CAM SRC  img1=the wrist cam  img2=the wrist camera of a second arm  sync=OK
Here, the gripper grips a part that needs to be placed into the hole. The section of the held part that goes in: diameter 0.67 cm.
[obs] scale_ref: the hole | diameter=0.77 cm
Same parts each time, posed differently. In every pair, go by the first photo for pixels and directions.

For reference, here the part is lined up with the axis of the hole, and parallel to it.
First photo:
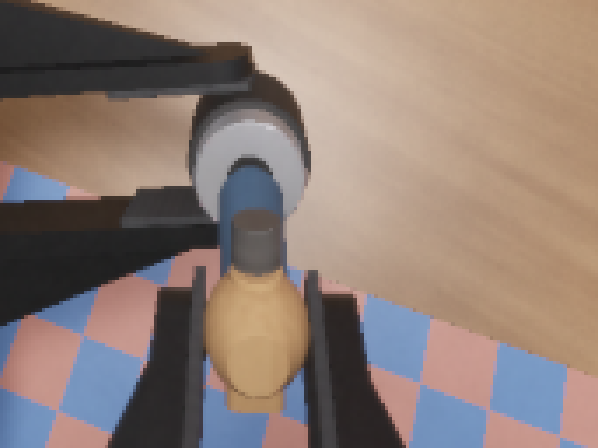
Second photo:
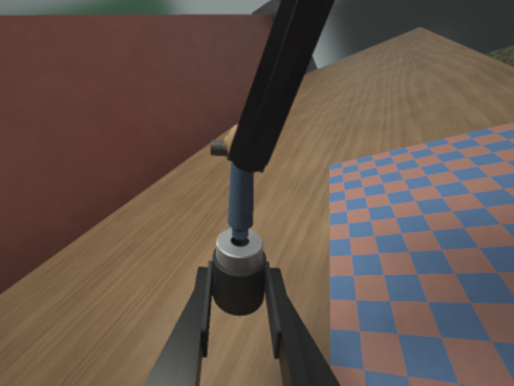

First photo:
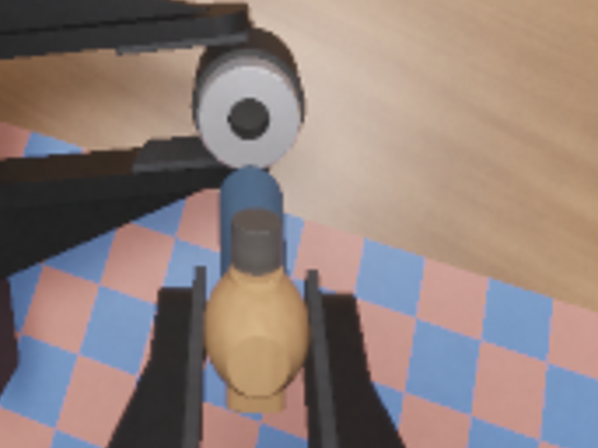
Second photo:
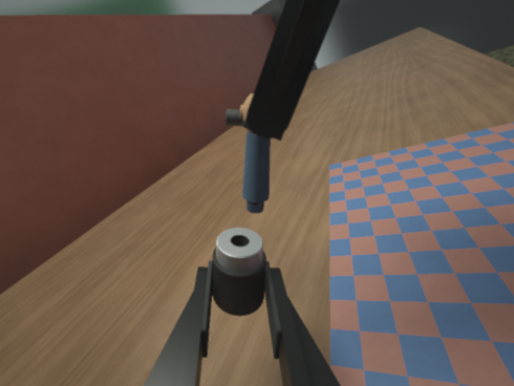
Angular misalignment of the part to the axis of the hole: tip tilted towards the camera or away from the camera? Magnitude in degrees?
0°

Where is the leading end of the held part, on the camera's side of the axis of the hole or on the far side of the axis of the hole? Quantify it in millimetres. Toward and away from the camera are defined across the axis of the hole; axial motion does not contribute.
far side, 5 mm

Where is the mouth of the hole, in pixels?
(249, 119)

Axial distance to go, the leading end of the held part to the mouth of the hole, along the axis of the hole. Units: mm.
14 mm

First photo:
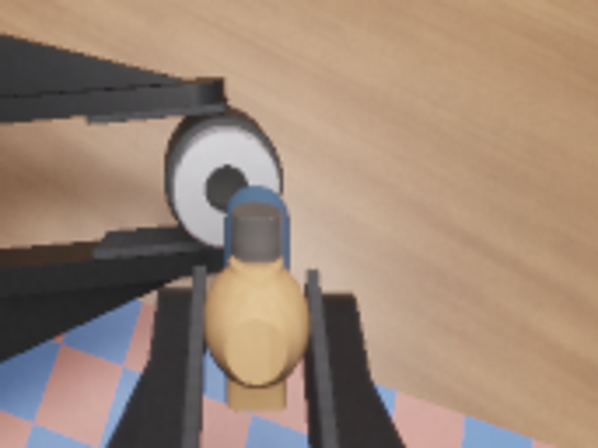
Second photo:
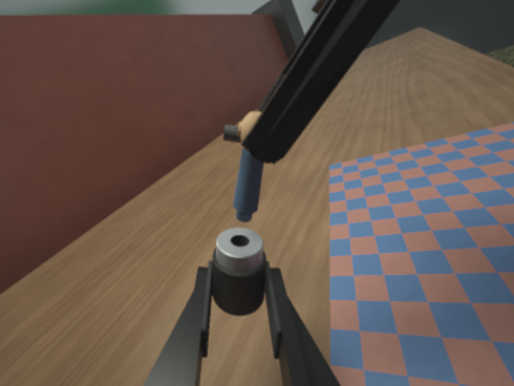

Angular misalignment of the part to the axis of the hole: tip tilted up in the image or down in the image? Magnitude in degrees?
up, 6°

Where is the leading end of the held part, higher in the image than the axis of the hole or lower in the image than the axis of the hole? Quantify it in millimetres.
lower, 1 mm

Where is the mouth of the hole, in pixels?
(226, 188)

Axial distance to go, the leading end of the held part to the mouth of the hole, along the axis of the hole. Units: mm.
8 mm

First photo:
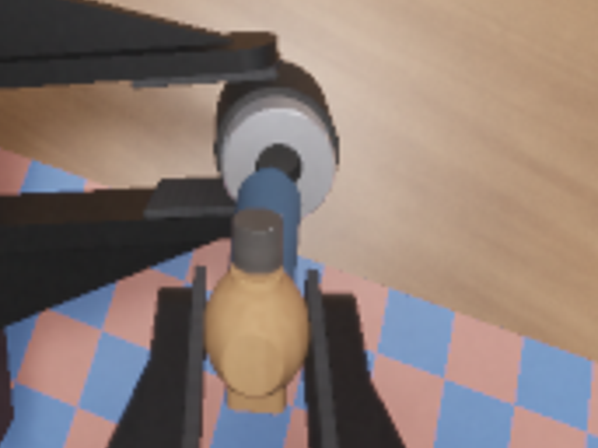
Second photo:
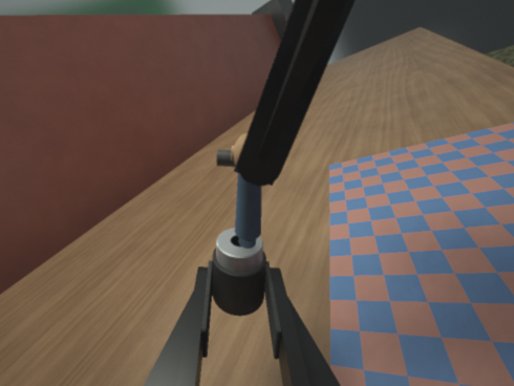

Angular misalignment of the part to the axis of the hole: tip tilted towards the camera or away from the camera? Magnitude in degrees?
away, 1°

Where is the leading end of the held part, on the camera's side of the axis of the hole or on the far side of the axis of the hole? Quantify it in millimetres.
far side, 3 mm

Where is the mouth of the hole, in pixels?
(279, 166)

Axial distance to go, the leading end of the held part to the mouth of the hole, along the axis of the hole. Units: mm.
0 mm

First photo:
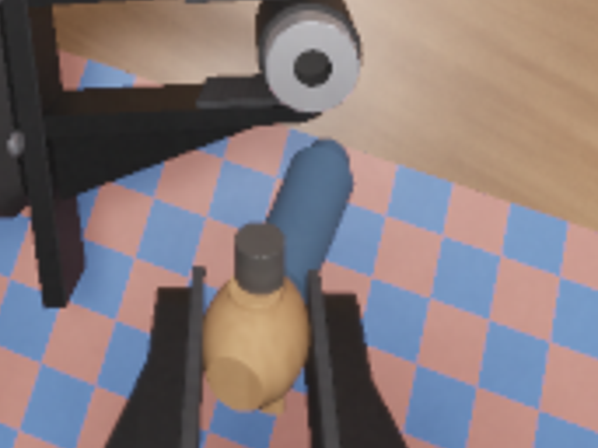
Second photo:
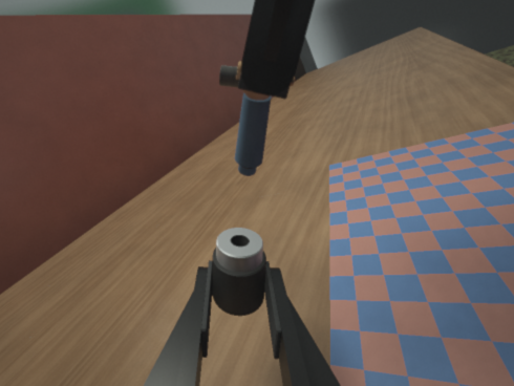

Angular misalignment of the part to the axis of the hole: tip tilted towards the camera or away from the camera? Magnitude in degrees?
towards, 1°

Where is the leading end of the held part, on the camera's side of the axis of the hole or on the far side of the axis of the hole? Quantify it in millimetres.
far side, 2 mm

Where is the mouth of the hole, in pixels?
(312, 68)

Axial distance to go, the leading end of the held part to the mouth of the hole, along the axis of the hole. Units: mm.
30 mm

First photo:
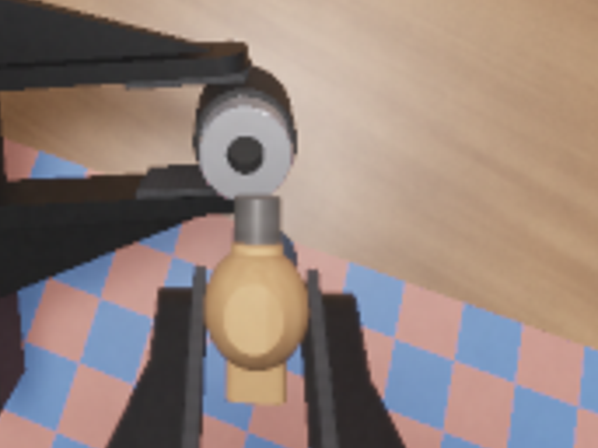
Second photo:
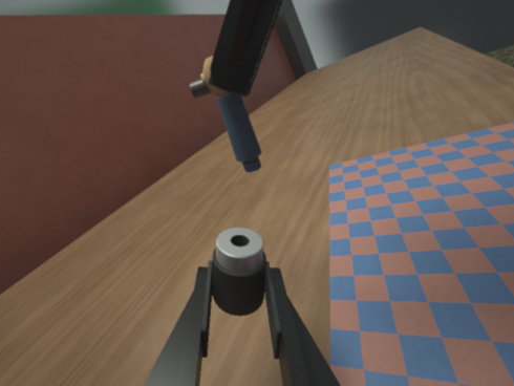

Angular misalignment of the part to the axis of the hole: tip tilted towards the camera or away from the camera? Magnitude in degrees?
away, 20°

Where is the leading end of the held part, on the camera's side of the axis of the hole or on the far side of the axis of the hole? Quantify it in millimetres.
far side, 4 mm

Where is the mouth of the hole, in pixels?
(245, 155)

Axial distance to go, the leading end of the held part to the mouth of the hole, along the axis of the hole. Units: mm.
29 mm
